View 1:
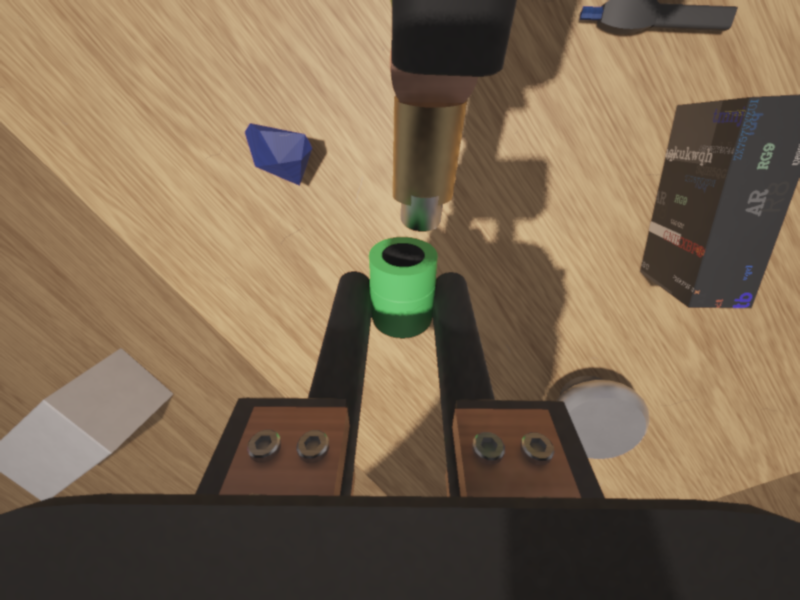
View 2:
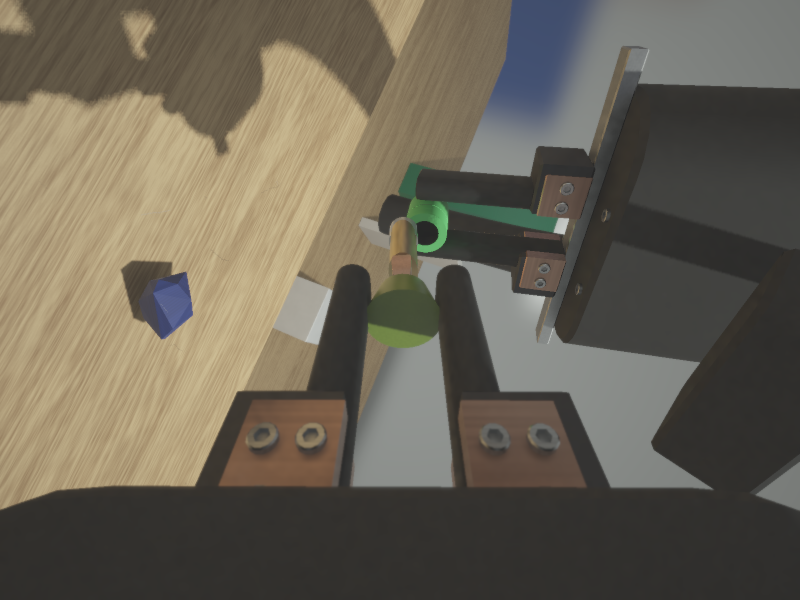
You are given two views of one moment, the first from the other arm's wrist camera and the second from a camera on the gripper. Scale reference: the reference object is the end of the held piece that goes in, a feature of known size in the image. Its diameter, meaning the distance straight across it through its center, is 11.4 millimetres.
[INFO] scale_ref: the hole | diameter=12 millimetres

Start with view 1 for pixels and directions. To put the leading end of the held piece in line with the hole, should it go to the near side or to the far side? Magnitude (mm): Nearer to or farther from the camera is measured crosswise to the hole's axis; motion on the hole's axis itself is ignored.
8.6 mm to the near side
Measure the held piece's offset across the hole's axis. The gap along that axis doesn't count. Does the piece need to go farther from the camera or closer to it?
Closer to the camera, by 8.6 mm.
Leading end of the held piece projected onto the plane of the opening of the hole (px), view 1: (419, 238)
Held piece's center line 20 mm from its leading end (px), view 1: (426, 152)
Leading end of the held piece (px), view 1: (420, 219)
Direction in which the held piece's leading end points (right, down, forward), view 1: [-0.03, 0.68, 0.73]
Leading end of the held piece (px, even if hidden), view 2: (403, 229)
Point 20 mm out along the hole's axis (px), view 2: (420, 258)
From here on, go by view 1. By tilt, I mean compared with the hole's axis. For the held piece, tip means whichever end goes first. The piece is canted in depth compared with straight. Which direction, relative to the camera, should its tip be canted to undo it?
Toward the camera
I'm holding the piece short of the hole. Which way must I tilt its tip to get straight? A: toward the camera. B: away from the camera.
A
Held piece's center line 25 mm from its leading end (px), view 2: (403, 261)
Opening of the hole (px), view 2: (424, 233)
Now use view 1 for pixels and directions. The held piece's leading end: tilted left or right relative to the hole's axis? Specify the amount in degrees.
1° left
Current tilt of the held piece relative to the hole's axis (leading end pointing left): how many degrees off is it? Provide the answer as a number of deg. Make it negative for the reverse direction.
1
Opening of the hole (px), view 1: (403, 254)
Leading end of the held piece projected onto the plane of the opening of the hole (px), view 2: (405, 222)
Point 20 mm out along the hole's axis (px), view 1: (404, 185)
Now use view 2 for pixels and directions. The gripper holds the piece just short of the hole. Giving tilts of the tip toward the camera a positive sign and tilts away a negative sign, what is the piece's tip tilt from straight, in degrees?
-2°
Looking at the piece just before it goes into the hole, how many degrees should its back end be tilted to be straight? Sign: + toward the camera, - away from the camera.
-2°
